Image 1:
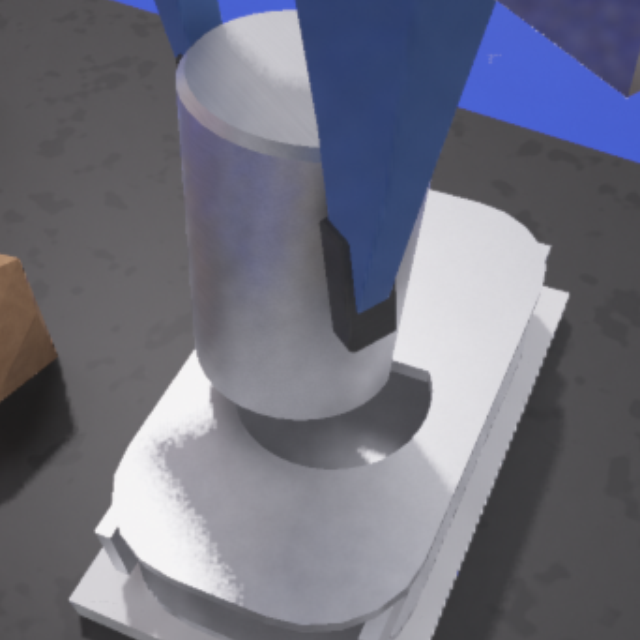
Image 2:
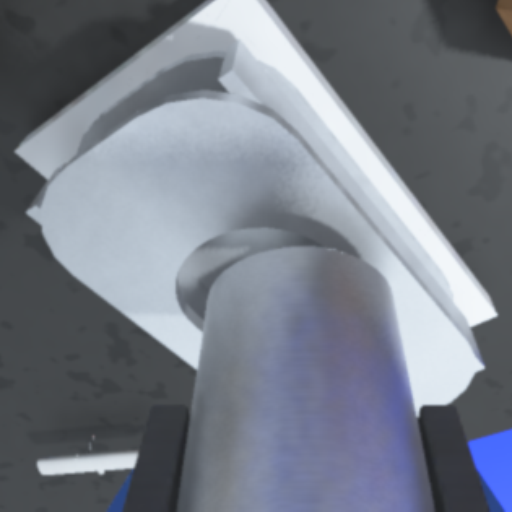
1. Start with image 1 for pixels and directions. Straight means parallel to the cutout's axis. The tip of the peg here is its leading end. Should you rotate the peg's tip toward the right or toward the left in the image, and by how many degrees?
Toward the right, 6°

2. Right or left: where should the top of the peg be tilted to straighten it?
left

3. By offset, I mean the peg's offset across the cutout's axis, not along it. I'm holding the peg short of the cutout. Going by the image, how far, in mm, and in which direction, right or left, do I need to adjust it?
7 mm, right

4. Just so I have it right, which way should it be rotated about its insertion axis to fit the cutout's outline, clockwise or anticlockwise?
Anticlockwise

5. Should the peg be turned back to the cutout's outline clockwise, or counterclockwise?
counterclockwise

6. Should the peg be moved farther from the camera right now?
No

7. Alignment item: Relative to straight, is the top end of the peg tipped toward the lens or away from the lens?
The top end is tipped 3° away from the lens.

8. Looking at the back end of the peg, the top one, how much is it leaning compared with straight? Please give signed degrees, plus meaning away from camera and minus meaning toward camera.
+3°

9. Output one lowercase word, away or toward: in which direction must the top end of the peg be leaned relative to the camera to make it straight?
toward
